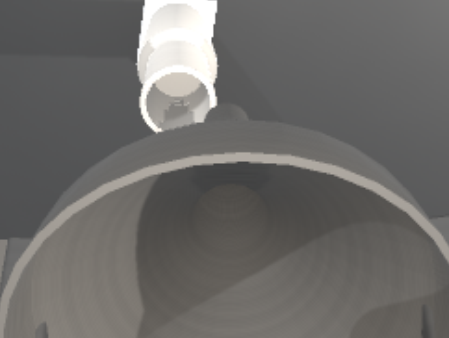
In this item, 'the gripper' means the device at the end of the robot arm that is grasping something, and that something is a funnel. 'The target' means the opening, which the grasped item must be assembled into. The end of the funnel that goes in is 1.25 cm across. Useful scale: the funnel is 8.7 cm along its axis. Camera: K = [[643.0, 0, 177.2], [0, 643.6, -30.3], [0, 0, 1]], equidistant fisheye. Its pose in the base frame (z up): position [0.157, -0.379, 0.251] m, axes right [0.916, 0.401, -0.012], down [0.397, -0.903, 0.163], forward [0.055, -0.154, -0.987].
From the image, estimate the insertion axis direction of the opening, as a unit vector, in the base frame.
[0.03, -0.11, -0.99]
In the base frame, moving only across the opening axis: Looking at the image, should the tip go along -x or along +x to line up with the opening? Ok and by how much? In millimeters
-x, 11 mm
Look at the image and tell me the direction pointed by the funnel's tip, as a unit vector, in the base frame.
[0.09, -0.09, -0.99]
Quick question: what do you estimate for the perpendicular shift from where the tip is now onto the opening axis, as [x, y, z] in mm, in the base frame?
[-10.9, -1.3, -0.2]
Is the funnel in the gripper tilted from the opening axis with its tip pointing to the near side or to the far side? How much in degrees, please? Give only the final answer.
far side, 1°
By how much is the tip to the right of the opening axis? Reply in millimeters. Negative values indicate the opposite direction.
+10
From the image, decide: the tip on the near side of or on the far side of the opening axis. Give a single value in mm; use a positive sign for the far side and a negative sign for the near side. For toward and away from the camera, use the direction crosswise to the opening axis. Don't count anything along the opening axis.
+5
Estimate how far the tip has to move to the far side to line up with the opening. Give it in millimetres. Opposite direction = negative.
-5
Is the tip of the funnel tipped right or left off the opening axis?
right
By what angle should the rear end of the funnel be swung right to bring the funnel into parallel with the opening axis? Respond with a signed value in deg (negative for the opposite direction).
+4
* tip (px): [226, 124]
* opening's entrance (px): [178, 103]
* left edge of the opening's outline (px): [146, 107]
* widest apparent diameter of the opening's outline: 64 px
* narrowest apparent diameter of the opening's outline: 61 px
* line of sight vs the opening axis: 15°
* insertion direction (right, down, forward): [0.00, -0.05, 1.00]
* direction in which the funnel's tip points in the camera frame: [0.06, -0.04, 1.00]
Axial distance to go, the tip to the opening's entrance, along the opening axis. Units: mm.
Hard to tell when looking along the axis: probably 3 to 19 mm. A look from the side would help.
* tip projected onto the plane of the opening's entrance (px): [223, 116]
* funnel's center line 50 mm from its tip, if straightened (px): [252, 222]
